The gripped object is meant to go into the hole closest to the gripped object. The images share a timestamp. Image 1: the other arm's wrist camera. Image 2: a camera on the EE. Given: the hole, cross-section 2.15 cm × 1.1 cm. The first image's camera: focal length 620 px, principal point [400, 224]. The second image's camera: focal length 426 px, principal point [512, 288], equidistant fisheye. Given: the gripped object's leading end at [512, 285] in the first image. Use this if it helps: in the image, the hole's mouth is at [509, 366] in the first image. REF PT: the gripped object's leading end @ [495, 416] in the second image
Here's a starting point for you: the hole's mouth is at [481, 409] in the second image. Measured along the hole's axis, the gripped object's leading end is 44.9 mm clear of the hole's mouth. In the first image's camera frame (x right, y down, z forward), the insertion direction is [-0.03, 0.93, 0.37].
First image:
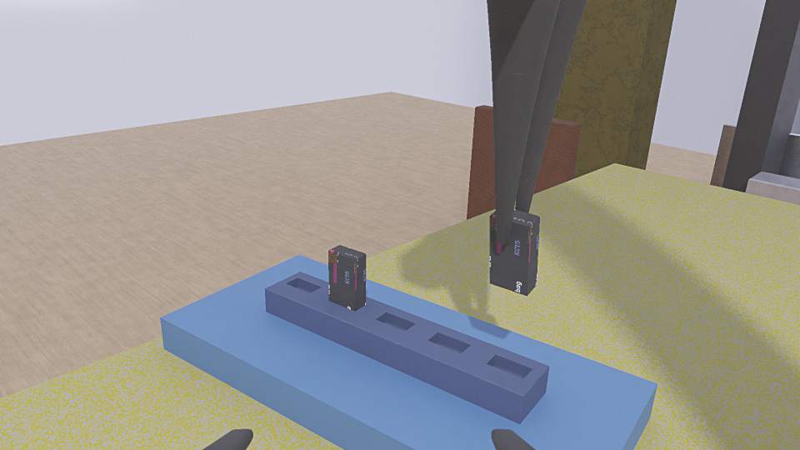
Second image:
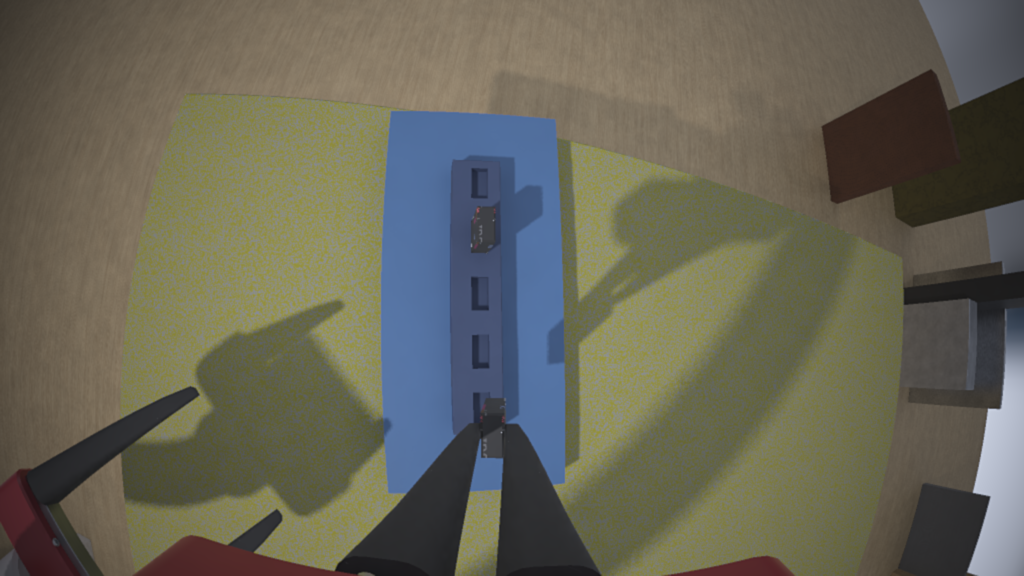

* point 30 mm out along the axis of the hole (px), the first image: [515, 316]
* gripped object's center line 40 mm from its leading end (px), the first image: [514, 216]
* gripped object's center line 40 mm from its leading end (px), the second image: [492, 435]
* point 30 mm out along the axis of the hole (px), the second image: [488, 418]
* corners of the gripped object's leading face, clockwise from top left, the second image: [487, 399], [503, 399], [503, 433], [488, 433]
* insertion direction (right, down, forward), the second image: [-0.19, 0.10, 0.98]
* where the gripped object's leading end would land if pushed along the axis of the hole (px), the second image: [485, 402]
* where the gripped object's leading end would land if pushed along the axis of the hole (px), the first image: [504, 361]
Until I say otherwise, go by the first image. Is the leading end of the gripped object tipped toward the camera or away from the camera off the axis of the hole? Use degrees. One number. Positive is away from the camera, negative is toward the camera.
10
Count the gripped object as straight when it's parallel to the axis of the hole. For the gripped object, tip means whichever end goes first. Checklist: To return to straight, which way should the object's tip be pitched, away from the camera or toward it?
The tip should be pitched 10° toward the camera.
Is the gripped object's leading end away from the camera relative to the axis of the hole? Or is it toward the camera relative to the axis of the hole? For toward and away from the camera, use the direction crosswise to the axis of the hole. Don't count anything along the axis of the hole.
away
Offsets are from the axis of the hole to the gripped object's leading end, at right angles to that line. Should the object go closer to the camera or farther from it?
Closer
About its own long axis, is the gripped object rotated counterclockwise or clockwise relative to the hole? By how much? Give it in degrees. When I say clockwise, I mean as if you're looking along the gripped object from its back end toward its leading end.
clockwise, 1°
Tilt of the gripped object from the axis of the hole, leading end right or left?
right
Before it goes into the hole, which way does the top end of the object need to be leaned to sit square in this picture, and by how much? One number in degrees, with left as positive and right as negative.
-4°
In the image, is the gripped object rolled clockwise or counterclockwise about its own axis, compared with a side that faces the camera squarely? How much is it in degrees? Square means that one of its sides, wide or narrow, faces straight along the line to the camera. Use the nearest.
clockwise, 26°
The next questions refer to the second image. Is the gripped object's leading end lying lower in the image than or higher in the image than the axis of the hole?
higher
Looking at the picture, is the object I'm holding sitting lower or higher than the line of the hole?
higher
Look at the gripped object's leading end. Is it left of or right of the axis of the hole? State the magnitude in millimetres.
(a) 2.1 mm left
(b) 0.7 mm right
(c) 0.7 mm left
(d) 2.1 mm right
d
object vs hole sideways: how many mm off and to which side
2.1 mm, right
